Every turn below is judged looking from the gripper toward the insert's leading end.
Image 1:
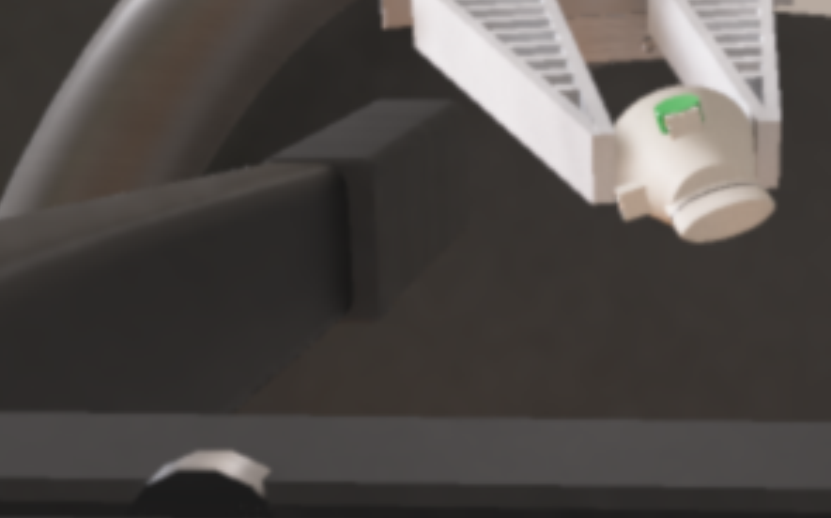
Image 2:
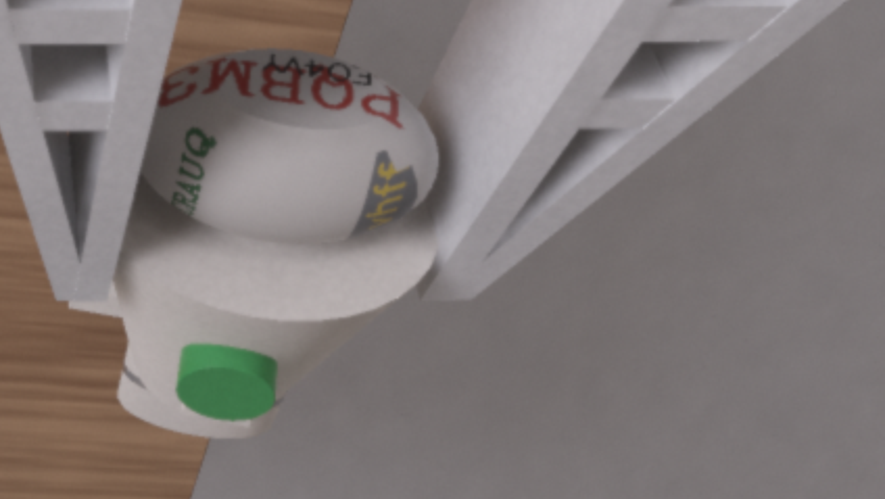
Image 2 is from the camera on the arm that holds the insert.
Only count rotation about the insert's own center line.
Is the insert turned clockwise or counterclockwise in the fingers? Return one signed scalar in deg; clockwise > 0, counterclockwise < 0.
13.6
